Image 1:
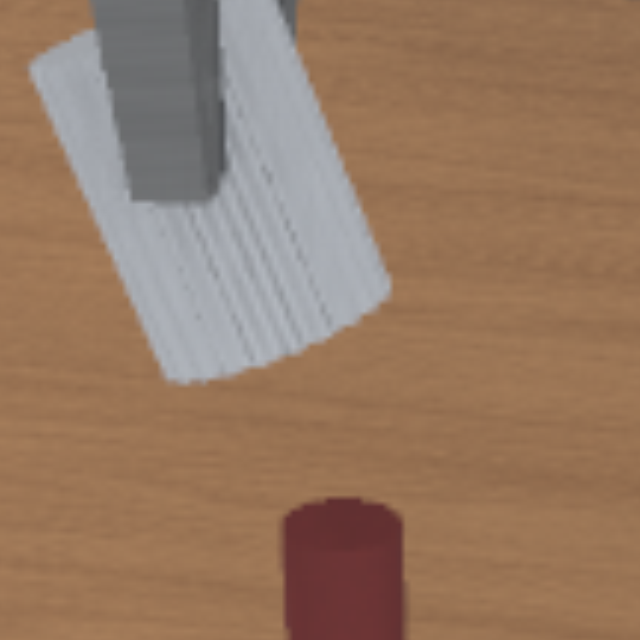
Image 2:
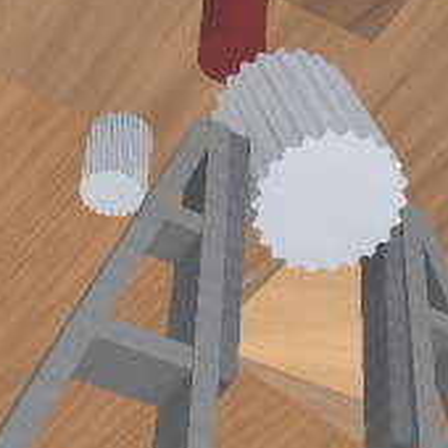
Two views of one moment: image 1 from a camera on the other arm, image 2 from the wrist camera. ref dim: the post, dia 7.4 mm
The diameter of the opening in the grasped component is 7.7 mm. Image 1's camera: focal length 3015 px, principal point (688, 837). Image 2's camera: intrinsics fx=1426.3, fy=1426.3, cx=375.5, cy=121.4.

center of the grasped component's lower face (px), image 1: (278, 330)
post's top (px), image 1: (341, 524)
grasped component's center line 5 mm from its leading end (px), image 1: (245, 254)
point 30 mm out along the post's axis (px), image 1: (321, 37)
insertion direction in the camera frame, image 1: [-0.02, 0.85, 0.52]
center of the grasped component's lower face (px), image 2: (282, 113)
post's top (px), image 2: (231, 58)
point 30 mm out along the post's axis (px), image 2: (216, 263)
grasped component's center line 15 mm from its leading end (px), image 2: (318, 180)
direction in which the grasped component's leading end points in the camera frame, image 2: [-0.28, -0.42, 0.86]
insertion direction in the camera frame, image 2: [-0.03, -0.67, 0.74]
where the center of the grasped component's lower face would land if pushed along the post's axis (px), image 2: (284, 48)
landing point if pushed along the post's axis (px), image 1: (286, 490)
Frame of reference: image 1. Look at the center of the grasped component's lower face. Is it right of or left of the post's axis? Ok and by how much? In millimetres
left, 3.3 mm
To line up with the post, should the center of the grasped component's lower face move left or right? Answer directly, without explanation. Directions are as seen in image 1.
right
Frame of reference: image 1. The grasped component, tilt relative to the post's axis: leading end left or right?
right
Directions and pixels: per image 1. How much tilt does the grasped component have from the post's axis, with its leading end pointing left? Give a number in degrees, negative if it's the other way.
-20
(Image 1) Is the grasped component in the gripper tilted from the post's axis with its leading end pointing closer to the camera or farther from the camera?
closer
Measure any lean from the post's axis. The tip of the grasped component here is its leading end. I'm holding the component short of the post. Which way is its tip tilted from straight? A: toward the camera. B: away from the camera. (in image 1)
A
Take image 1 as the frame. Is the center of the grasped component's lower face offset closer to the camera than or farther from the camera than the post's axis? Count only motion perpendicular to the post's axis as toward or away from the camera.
farther
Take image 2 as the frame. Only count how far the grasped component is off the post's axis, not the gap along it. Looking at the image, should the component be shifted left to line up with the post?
Yes
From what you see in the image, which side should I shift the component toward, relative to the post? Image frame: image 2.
The left
